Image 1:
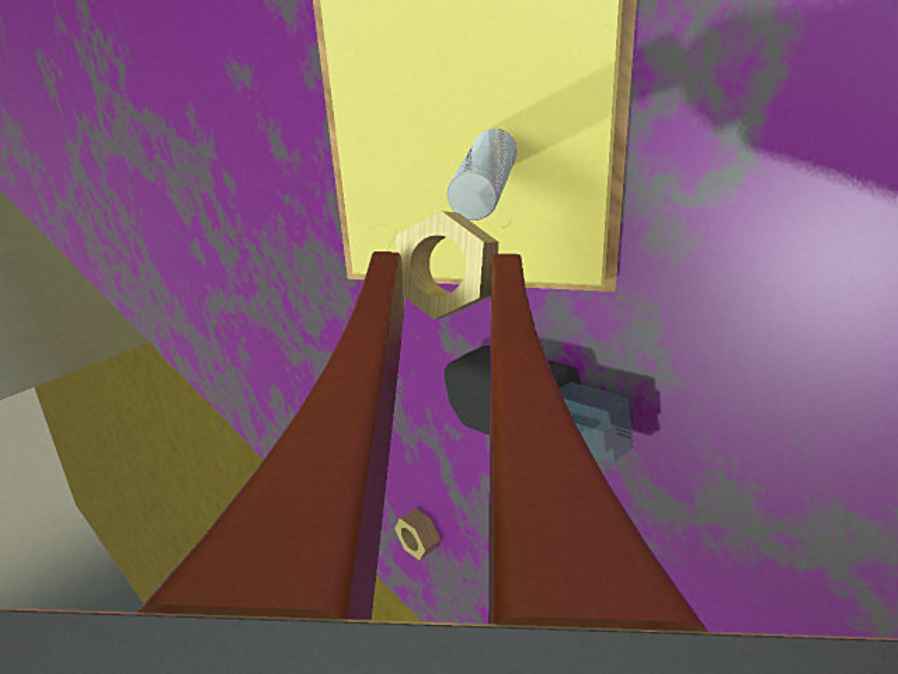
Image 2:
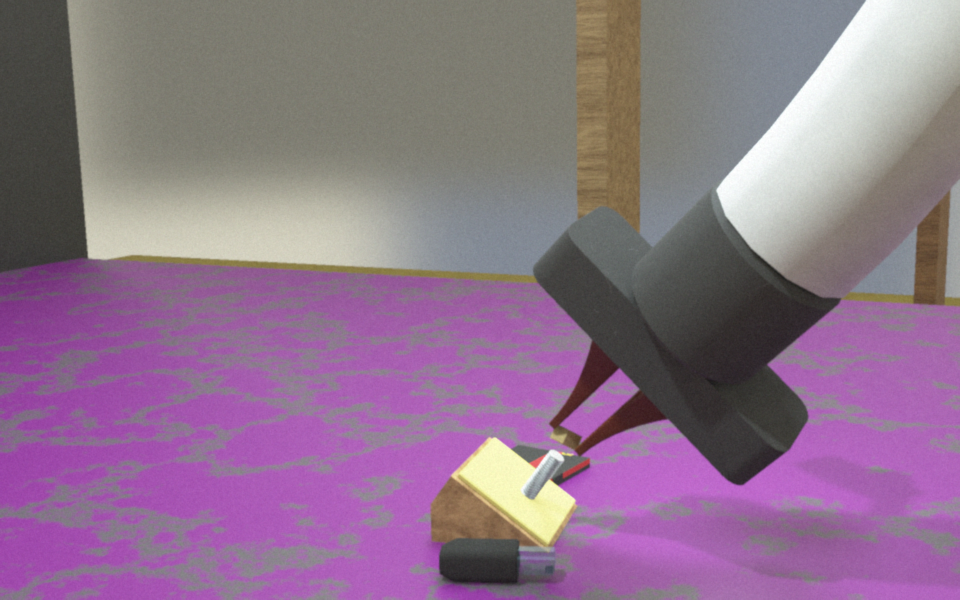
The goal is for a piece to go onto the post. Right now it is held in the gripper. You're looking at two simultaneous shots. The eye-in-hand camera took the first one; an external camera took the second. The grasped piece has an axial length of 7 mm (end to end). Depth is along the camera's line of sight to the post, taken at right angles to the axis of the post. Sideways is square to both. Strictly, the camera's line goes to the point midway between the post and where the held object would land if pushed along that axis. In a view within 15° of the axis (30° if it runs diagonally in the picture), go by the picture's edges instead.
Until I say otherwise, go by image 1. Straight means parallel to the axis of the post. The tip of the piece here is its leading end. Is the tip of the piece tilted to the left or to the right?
The tip is tilted to the right.
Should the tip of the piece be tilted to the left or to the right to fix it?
The tip should be tilted to the left.
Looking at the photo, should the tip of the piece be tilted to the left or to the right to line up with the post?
To the left.
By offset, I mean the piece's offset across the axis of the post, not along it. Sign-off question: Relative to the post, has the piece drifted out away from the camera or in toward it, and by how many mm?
Out away from the camera, 7 mm
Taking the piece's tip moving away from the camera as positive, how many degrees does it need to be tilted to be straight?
-16°
